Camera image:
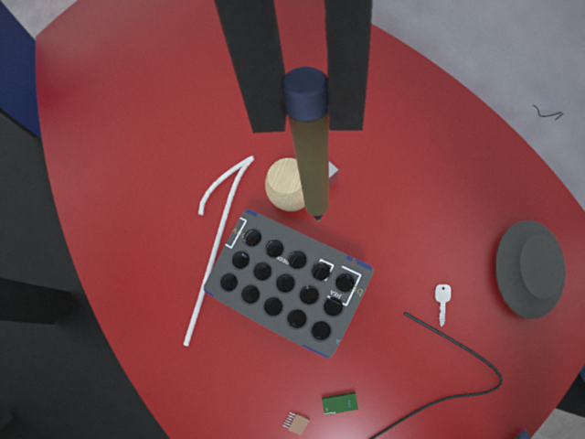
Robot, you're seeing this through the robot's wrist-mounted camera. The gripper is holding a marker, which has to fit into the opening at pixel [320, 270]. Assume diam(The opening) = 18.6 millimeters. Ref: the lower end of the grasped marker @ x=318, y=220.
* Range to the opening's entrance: 28.1 cm
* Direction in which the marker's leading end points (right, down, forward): [0.11, 0.34, 0.93]
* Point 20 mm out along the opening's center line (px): x=320, y=267

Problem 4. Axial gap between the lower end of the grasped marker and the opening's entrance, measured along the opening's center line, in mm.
Hard to tell from nearly end-on: roughly 55 to 85 mm. A look from the side would settle it.
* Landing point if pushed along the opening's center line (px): x=320, y=240

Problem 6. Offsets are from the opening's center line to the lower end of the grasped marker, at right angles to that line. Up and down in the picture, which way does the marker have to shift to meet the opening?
Down

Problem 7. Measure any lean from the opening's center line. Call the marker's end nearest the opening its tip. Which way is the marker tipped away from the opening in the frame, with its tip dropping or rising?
dropping

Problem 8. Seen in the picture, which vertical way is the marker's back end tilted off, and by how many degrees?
Up, 2°
